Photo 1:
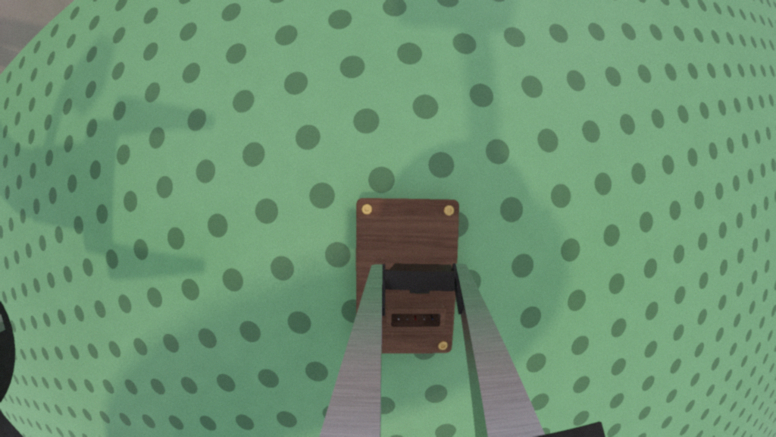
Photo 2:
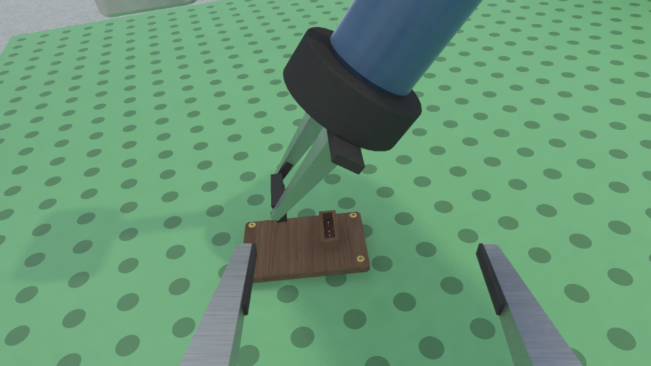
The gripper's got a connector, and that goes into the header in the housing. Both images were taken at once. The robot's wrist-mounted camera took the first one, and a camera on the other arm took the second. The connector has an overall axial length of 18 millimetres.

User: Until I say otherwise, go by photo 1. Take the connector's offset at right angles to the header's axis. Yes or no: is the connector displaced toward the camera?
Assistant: Yes
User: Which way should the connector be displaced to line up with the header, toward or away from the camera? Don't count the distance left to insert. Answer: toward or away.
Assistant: away
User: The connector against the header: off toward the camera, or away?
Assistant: toward the camera
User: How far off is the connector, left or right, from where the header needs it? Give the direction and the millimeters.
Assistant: 9 mm right
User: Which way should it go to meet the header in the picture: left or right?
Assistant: Left
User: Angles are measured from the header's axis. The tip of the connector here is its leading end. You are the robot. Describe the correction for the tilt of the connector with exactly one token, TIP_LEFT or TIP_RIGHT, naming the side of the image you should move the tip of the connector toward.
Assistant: TIP_LEFT
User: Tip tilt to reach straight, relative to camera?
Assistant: 5° toward the camera.
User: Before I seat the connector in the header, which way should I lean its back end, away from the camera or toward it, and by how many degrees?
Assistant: Away from the camera, by 5 degrees.
